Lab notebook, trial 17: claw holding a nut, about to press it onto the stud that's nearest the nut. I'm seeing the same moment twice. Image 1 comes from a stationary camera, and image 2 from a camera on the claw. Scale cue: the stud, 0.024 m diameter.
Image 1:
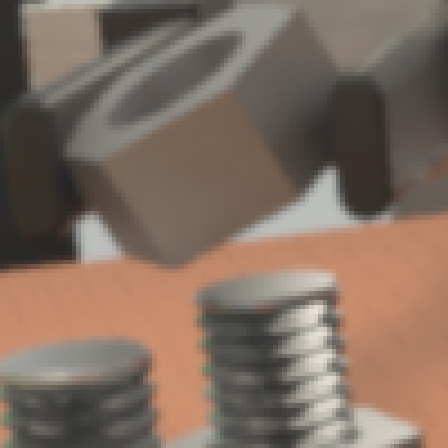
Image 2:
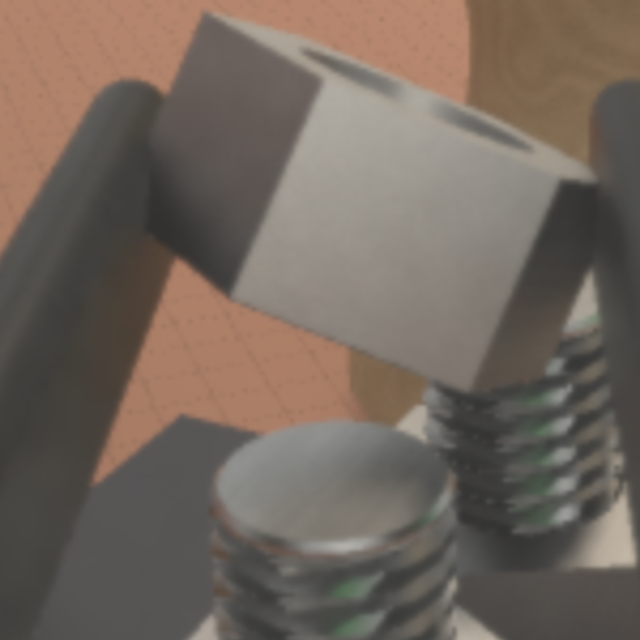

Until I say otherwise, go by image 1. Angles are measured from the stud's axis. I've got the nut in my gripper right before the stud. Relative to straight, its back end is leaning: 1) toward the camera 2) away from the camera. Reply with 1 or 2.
1
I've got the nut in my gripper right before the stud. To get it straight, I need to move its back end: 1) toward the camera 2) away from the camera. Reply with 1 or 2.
2
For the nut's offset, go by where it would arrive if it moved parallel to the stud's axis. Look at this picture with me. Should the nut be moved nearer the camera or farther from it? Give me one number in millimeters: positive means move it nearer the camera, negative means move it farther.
-5.1 mm
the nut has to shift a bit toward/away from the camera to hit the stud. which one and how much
away, 5.1 mm
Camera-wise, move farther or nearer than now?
Farther
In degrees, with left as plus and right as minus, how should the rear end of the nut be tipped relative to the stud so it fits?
-26°
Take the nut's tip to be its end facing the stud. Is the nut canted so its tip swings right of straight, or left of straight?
Right
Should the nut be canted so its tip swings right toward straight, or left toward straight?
Left
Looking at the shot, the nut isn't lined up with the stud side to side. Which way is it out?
Left
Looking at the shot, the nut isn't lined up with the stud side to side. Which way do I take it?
Right
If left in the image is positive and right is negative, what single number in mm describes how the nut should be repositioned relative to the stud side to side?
-1.2 mm
